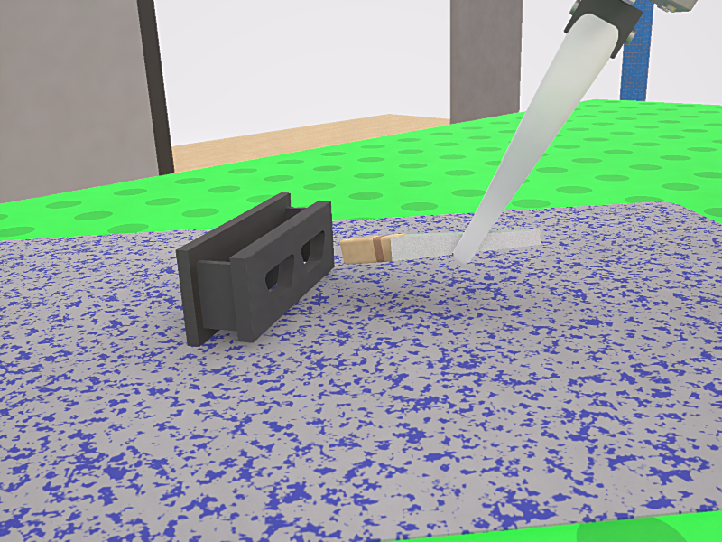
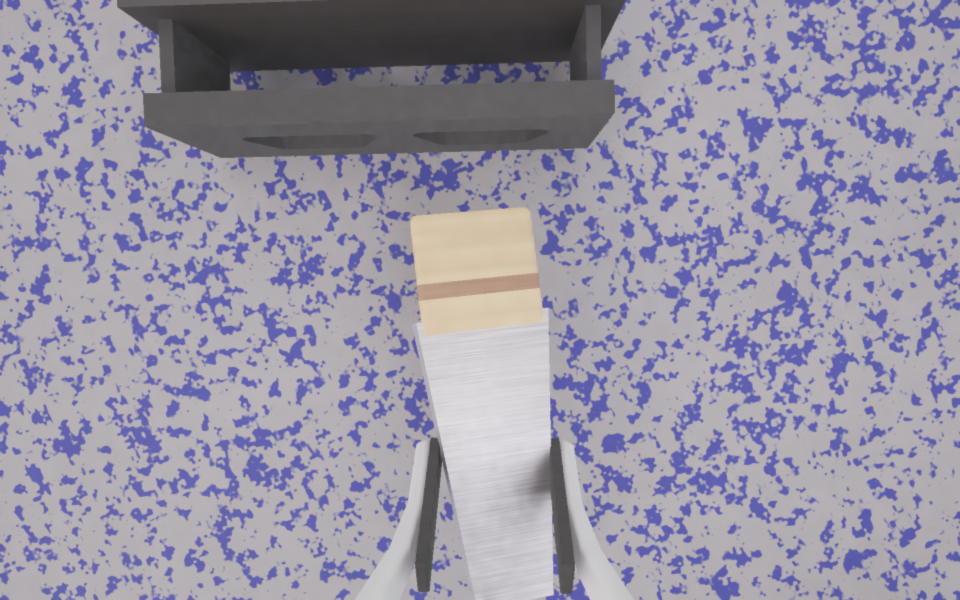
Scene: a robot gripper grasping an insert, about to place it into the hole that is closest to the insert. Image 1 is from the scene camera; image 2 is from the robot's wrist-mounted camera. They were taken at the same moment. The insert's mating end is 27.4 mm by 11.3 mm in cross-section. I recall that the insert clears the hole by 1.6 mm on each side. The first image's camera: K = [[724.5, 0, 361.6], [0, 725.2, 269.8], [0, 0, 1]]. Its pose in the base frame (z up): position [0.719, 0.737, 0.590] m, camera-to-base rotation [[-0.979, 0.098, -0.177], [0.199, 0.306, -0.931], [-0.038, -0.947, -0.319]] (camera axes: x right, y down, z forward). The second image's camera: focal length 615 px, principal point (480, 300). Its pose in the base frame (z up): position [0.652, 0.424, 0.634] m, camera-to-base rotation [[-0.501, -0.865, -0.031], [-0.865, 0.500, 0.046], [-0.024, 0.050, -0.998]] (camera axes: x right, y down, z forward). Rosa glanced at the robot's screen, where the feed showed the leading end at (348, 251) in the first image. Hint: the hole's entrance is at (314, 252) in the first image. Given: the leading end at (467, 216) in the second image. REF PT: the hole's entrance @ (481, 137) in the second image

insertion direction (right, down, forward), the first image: [-0.95, -0.06, 0.29]
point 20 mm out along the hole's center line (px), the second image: (483, 224)
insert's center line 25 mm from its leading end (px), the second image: (480, 324)
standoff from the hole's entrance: 18.3 mm
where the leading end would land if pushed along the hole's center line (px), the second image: (465, 135)
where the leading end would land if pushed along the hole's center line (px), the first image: (310, 249)
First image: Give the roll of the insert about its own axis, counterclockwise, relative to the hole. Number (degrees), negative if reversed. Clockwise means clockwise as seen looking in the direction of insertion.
-13
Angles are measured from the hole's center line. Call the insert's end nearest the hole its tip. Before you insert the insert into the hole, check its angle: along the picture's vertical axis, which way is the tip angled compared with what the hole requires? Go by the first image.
Down
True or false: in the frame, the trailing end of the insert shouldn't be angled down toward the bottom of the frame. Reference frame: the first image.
False
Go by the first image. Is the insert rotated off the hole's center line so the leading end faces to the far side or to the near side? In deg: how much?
near side, 4 degrees
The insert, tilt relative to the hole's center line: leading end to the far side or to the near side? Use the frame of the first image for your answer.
near side
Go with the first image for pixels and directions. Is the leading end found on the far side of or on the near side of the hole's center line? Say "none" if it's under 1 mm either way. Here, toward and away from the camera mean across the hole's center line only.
near side
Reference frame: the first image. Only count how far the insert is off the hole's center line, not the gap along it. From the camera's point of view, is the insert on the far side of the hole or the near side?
The near side
